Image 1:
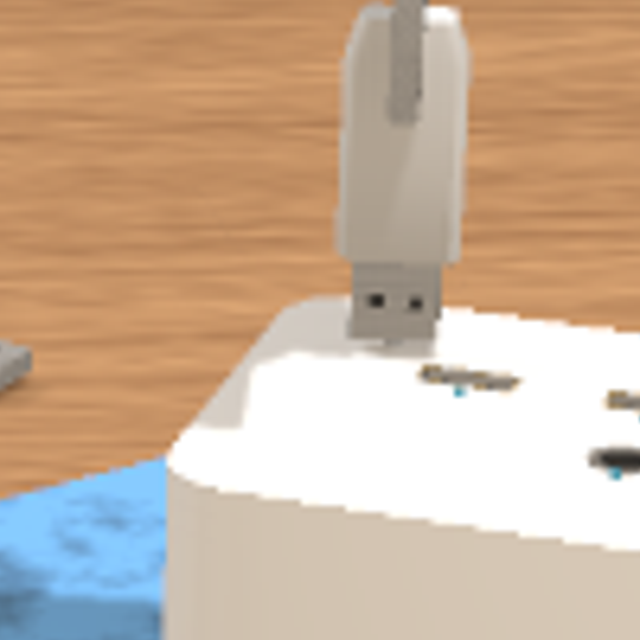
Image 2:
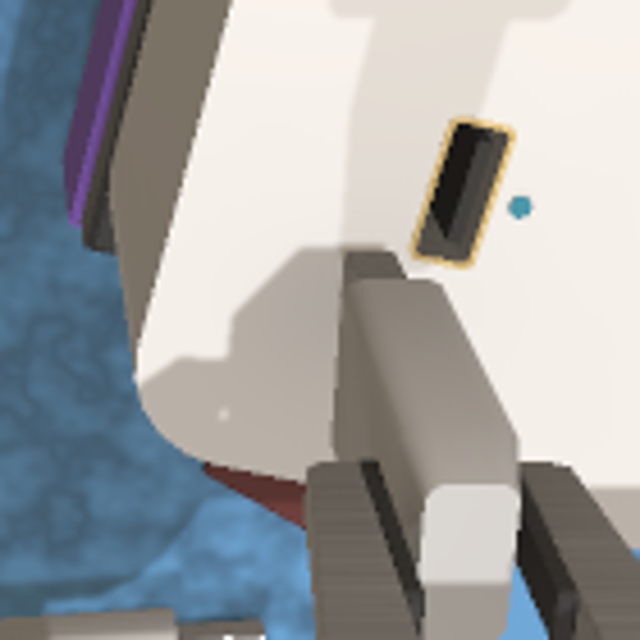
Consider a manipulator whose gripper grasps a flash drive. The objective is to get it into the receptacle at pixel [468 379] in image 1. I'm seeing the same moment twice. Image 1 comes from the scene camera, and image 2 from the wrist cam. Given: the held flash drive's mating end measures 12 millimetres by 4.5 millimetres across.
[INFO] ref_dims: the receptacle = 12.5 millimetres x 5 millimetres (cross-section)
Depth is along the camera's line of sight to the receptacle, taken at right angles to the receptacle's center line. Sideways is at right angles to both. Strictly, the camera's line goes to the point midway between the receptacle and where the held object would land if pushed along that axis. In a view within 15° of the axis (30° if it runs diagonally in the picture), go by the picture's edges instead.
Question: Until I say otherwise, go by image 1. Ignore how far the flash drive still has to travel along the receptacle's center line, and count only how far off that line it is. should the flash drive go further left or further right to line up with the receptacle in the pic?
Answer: further right
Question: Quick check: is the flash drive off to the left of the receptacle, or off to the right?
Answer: It's off to the left.
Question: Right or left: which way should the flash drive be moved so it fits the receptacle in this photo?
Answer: right
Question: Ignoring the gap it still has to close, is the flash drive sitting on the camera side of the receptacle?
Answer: No
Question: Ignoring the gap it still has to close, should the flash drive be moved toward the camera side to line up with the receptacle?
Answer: Yes
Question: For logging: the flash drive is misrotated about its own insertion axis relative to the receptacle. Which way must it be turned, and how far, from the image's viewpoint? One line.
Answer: clockwise 12 degrees
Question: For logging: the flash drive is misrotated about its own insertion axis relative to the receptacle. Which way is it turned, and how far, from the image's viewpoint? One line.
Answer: counterclockwise 12 degrees
